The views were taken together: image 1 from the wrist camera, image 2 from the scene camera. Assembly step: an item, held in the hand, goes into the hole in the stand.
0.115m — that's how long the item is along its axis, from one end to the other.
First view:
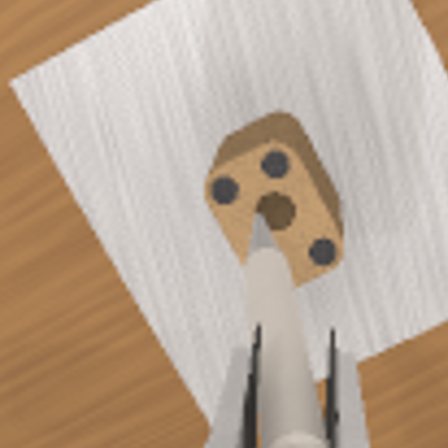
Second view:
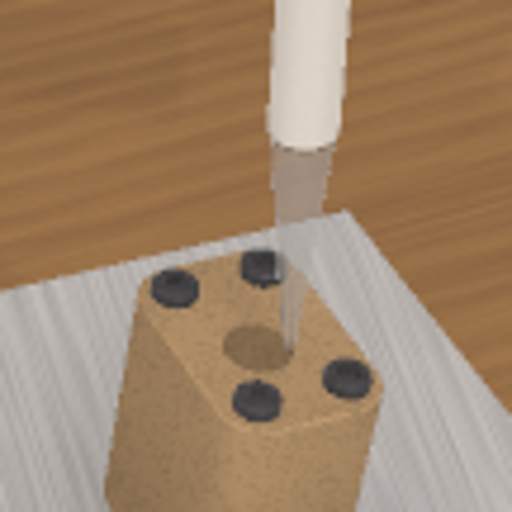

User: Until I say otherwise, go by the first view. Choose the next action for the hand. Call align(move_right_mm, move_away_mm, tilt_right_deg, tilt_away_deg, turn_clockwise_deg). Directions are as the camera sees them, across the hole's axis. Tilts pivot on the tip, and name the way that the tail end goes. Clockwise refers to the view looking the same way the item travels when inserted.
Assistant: align(3.9, -1.5, -6, 1, 0)
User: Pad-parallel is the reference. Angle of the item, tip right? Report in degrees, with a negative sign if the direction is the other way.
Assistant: -5.9
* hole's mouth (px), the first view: [275, 211]
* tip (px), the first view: [258, 215]
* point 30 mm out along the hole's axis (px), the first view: [269, 252]
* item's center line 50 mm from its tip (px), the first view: [270, 292]
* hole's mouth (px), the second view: [257, 348]
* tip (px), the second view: [288, 344]
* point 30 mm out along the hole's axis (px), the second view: [292, 177]
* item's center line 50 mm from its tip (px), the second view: [309, 48]
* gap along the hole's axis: 0.5 mm
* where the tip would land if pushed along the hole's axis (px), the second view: [287, 347]
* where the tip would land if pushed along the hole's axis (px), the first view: [258, 215]
